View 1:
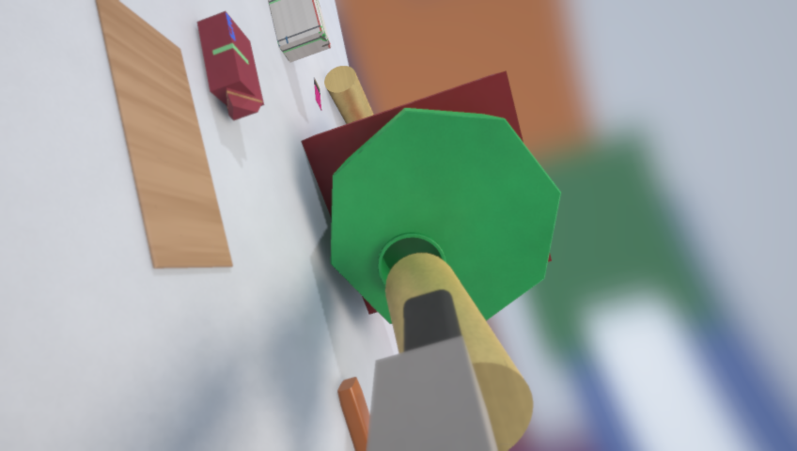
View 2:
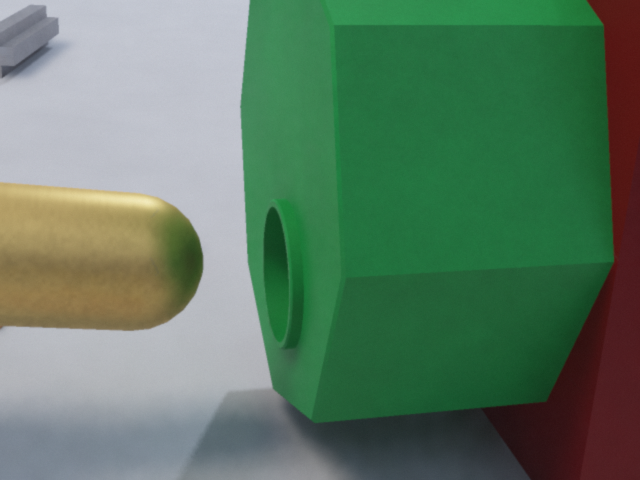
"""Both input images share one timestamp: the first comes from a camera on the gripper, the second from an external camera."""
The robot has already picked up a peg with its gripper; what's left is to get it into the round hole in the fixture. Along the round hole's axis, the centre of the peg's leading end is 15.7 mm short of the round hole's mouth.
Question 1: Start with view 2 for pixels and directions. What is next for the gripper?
Swing the peg's back end 6° toward the bottom of the picture and 5° to the far side, pivoting on its tip. Move the peg 2.7 mm toward the bottom of the picture and 1.2 mm to the near side. Then guide it straight in.
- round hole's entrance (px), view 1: (412, 266)
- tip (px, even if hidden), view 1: (415, 275)
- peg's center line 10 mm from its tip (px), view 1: (419, 284)
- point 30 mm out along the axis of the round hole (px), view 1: (413, 296)
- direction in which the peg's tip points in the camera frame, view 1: [-0.14, -0.27, 0.95]
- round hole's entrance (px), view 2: (275, 274)
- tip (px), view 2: (201, 265)
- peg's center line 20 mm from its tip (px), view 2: (105, 260)
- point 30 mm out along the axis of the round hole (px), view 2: (133, 282)
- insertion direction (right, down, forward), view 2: [0.97, -0.05, 0.23]
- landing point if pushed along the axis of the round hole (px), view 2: (273, 261)
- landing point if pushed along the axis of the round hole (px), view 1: (414, 261)

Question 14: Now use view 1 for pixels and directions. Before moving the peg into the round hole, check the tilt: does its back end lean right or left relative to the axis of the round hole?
right
